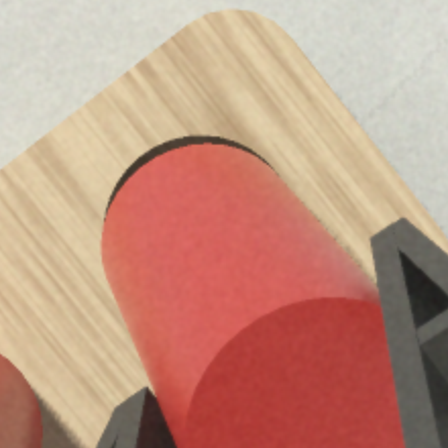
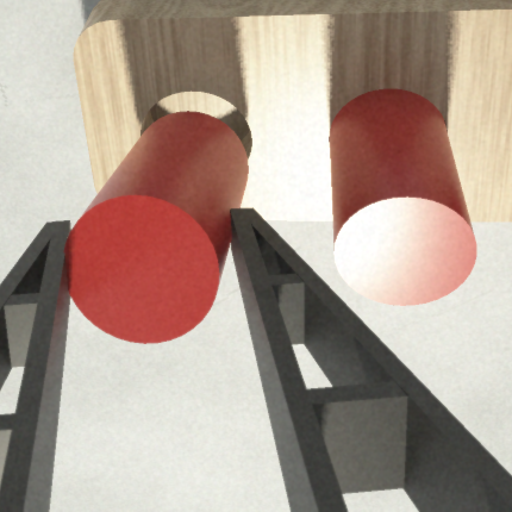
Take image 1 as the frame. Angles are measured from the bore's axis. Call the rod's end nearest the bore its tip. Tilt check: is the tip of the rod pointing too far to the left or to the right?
left
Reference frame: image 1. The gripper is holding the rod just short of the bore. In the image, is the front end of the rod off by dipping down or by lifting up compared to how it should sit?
up
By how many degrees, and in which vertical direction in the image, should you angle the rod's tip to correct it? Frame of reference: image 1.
12° down
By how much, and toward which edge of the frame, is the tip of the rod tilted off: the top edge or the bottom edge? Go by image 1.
12° toward the top edge
